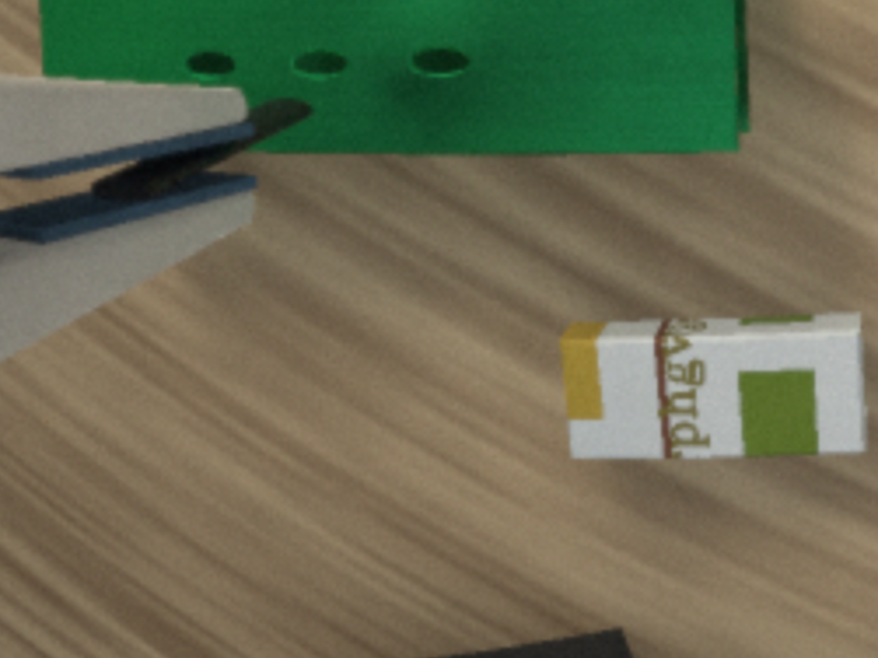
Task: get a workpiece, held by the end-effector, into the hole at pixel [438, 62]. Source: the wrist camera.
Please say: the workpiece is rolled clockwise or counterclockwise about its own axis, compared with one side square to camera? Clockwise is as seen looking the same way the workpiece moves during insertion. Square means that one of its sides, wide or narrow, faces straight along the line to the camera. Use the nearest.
clockwise
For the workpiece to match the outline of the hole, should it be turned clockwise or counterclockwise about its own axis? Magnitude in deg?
0 deg
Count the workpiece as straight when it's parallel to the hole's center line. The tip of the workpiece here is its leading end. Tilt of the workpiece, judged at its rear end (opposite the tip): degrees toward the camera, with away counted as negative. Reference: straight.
-6°
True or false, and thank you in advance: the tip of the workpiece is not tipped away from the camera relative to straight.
True
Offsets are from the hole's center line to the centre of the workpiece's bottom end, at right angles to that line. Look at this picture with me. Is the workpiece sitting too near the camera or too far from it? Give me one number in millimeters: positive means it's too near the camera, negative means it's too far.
-13.5 mm
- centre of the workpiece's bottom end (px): (286, 109)
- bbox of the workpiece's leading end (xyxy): [260, 98, 313, 121]
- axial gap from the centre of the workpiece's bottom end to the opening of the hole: 17.2 mm
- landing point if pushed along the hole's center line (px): (345, 92)
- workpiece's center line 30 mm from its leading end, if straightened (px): (149, 148)
